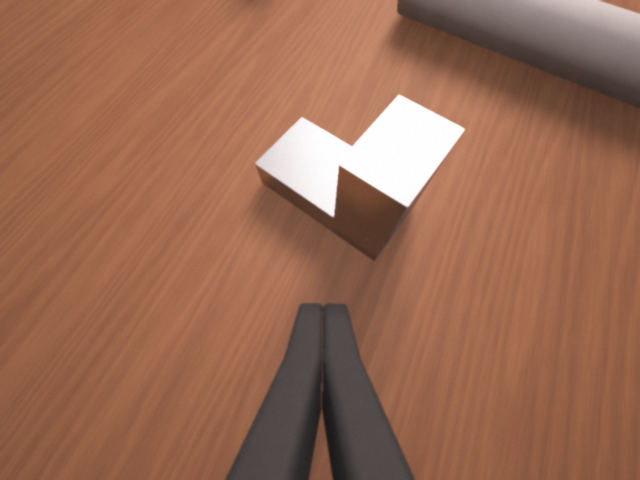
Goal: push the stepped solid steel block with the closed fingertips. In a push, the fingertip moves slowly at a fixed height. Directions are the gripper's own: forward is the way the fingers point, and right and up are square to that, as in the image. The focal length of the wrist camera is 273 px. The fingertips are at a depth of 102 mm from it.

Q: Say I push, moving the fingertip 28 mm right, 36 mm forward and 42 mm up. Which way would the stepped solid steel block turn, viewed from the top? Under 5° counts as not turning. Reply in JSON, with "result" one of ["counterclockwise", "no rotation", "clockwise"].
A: {"result": "counterclockwise"}
